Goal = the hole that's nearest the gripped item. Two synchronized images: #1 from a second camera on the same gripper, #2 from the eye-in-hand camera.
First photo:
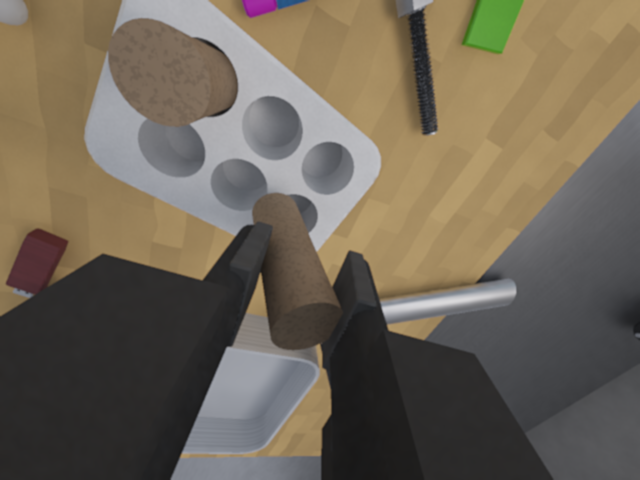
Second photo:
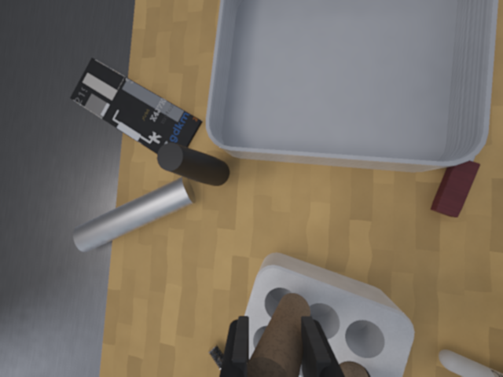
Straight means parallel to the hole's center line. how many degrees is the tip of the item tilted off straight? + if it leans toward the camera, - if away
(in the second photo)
-2°
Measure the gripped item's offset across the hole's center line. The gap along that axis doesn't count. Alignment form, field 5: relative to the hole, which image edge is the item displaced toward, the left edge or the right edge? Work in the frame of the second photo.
Right edge
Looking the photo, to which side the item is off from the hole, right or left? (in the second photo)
Right
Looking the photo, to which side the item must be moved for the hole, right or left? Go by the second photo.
Left
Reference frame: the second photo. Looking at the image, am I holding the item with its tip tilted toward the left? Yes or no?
No
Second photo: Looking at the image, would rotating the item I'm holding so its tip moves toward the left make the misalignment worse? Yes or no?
No
